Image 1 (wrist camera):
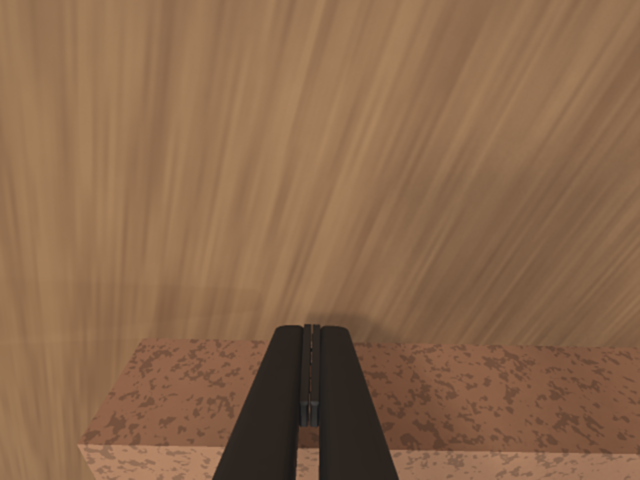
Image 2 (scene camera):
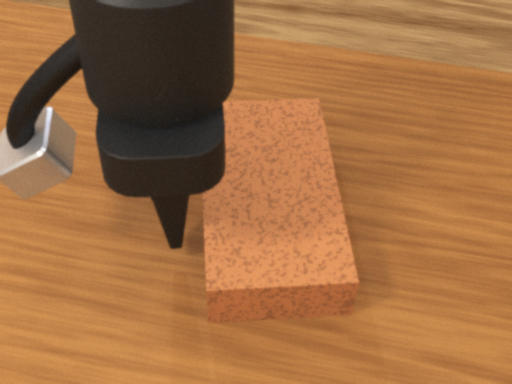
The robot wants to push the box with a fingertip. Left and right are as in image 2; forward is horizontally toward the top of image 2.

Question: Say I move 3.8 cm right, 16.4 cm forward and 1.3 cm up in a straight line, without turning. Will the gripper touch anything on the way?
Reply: Yes.
